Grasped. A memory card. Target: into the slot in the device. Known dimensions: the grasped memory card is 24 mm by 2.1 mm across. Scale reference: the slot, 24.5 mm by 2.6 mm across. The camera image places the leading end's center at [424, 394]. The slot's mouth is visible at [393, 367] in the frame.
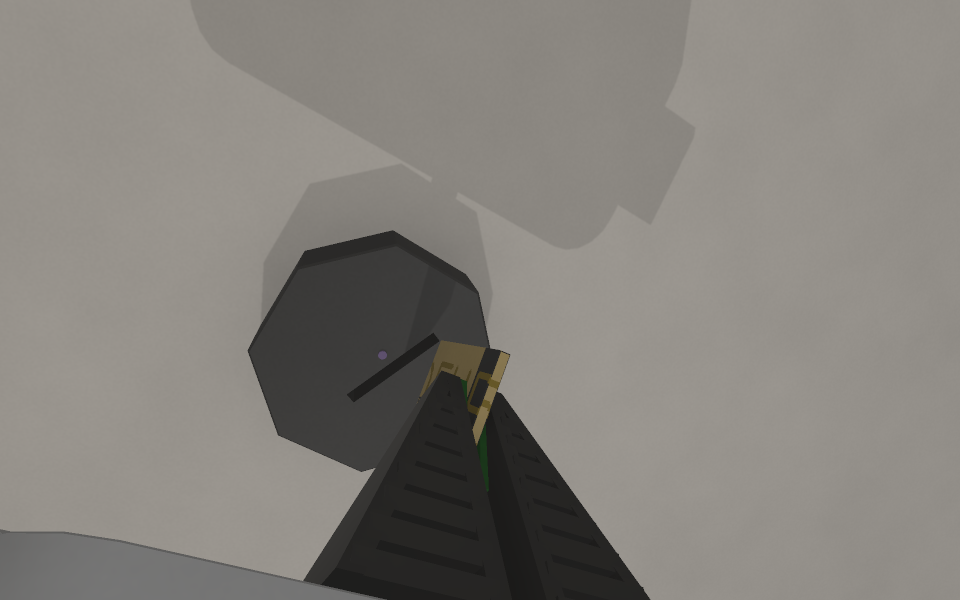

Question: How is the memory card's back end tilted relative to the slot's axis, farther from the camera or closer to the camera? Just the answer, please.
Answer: closer
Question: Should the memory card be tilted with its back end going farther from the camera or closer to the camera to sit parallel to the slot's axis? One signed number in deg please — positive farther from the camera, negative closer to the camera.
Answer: 15
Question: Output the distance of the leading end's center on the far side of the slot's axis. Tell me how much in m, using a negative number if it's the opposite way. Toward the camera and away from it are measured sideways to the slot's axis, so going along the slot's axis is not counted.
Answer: 0.003
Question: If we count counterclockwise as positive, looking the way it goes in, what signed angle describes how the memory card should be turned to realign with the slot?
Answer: -29°
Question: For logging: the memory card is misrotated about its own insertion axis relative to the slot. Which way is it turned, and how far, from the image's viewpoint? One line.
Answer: counterclockwise 29 degrees
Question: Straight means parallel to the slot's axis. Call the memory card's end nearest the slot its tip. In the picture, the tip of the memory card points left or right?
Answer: left
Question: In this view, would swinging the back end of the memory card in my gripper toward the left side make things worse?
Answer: No
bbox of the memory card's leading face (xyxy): [399, 340, 449, 449]
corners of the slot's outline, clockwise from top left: [346, 394], [433, 332], [439, 341], [353, 402]
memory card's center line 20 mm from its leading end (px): [456, 409]
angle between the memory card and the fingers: 43°
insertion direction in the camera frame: [-0.19, -0.28, 0.94]
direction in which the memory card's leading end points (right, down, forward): [-0.37, 0.01, 0.93]
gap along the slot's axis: 0.011 m
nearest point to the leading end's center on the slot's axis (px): [396, 388]
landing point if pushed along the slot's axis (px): [419, 372]
